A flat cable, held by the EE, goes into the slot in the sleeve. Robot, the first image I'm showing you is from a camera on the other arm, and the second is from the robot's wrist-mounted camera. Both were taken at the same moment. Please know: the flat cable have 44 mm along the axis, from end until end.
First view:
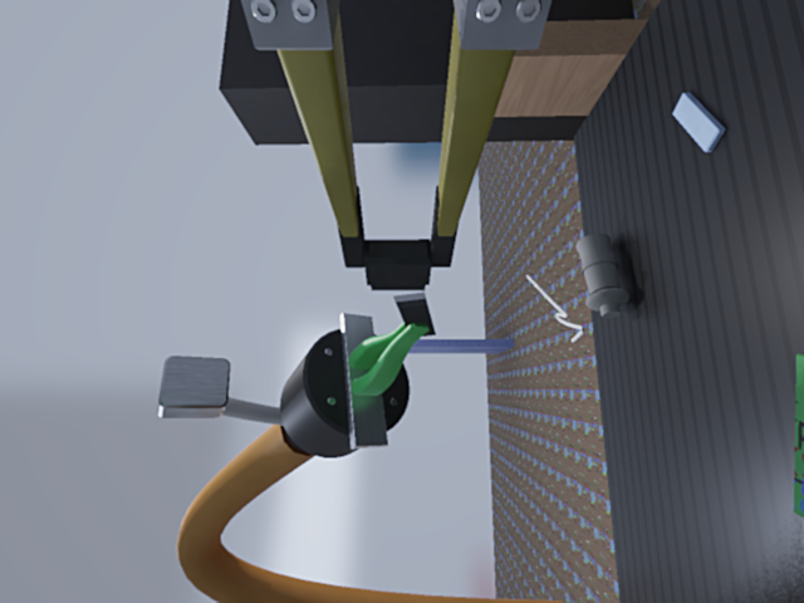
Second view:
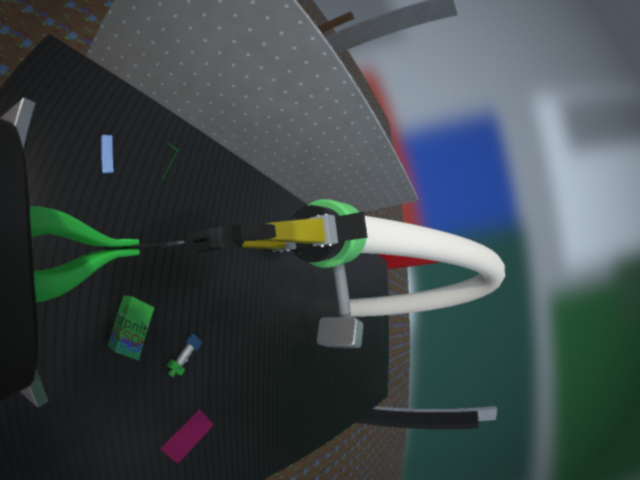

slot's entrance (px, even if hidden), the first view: [398, 281]
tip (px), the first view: [408, 294]
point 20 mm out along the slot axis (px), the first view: [398, 304]
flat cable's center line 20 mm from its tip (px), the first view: [415, 315]
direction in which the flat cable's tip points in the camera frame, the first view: [-0.20, -0.52, -0.83]
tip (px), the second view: [179, 243]
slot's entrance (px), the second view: [199, 240]
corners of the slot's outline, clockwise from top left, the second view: [191, 240], [206, 237], [207, 240], [192, 244]
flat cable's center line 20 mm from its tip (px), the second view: [146, 245]
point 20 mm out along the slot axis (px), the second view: [169, 242]
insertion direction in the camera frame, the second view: [0.47, -0.02, 0.88]
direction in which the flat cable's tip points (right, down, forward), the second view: [0.63, -0.05, 0.77]
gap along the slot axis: 10.5 mm
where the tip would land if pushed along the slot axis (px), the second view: [194, 242]
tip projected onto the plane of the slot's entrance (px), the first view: [409, 282]

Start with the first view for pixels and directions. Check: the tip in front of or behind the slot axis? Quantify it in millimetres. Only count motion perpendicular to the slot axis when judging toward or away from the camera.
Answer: 0.4 mm in front

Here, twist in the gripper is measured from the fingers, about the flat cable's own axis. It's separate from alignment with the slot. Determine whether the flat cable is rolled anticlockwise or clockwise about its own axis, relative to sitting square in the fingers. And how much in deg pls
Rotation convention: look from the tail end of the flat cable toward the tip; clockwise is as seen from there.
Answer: 7.0 degrees anticlockwise

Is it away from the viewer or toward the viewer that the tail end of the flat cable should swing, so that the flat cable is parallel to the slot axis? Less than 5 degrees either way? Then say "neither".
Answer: neither

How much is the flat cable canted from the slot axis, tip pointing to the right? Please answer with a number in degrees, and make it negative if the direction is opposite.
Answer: -11.6

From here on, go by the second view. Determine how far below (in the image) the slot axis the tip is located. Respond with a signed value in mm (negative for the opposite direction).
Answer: 1.0
